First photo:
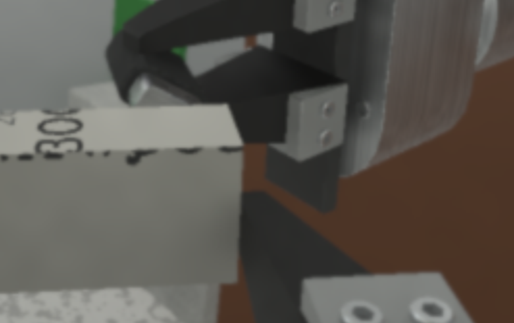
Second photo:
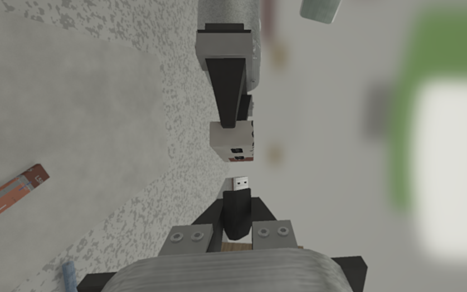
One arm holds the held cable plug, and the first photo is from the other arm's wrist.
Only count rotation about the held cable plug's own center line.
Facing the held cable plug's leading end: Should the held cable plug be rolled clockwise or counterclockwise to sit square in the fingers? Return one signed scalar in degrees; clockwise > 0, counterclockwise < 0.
-32
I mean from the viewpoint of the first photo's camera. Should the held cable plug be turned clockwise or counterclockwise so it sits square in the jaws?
counterclockwise
